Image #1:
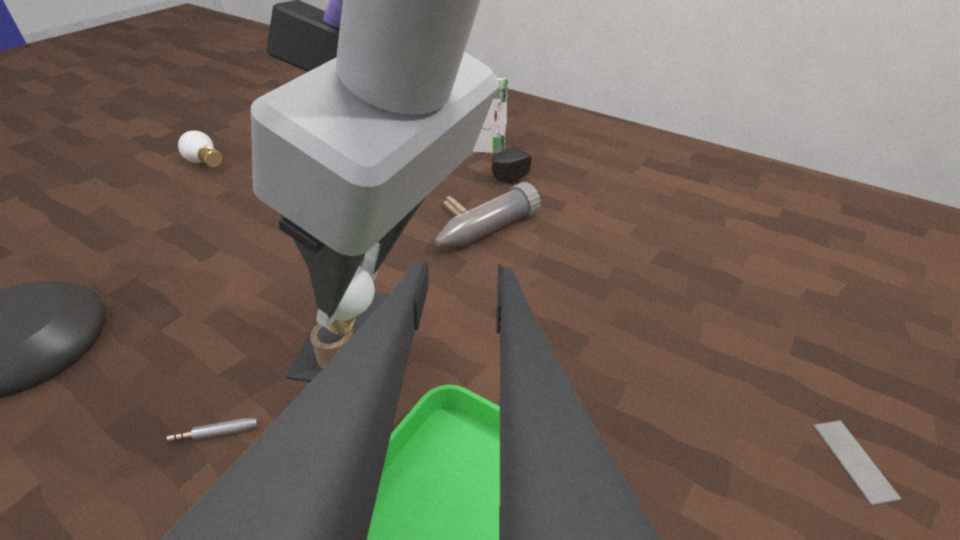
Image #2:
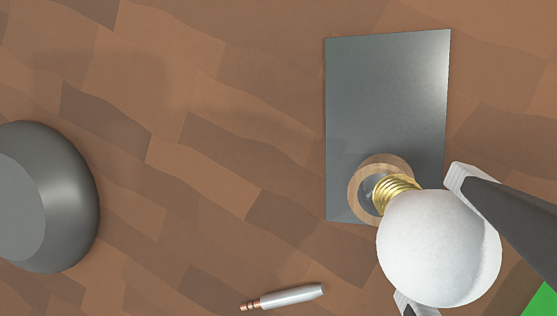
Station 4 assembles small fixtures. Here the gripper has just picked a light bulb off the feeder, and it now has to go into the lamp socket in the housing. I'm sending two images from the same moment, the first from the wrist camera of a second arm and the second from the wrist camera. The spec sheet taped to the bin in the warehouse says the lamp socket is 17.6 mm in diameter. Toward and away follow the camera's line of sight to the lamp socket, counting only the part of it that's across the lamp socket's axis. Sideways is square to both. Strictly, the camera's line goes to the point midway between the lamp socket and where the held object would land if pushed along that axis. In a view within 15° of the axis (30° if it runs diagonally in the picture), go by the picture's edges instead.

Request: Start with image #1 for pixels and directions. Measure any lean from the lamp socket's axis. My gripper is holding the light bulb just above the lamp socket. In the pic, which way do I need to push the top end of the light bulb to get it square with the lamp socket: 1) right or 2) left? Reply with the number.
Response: 2
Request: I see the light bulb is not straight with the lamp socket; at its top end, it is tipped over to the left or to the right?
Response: It is tipped to the right.
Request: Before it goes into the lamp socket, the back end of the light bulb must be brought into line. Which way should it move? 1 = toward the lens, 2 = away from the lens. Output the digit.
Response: 2
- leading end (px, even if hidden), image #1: [339, 323]
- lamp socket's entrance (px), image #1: [331, 333]
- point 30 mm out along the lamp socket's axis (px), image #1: [321, 298]
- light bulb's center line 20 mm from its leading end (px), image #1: [343, 305]
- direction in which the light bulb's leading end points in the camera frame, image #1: [-0.31, 0.58, 0.75]
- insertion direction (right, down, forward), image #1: [0.00, 0.75, 0.66]
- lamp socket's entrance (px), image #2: [380, 195]
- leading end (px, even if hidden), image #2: [394, 193]
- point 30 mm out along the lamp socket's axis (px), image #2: [373, 221]
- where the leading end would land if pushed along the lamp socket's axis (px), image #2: [395, 188]
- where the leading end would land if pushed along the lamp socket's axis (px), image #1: [341, 330]
